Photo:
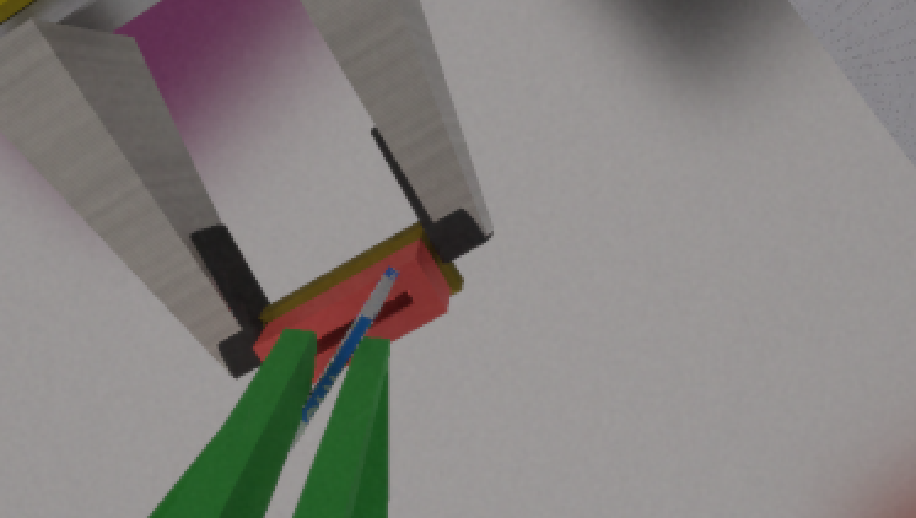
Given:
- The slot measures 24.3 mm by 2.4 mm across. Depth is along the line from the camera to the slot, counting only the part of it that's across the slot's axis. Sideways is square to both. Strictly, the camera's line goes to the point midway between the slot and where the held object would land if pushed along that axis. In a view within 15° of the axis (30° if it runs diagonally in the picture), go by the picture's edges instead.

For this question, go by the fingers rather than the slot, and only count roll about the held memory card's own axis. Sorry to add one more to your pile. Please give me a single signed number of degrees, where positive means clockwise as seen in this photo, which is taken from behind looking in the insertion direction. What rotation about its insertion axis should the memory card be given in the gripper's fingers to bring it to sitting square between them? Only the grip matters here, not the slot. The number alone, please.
-26

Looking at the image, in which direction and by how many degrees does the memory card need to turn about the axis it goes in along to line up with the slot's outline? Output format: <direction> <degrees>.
clockwise 28

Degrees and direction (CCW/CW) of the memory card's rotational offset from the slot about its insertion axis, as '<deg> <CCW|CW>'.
28 CCW

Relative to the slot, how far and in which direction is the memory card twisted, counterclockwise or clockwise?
It's twisted 28° counterclockwise.

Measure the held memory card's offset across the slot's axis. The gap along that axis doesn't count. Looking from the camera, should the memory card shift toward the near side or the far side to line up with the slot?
Far side

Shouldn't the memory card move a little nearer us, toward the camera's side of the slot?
No

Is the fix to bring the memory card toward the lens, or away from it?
Away from the lens, 1.4 mm.

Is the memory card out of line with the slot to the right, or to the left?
right

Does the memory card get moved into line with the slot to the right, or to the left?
left

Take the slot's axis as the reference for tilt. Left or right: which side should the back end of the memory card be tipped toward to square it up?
Right

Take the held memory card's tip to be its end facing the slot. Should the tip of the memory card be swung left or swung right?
It should be swung left.

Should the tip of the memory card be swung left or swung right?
It should be swung left.

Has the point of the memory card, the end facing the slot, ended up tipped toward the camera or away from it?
Away from it
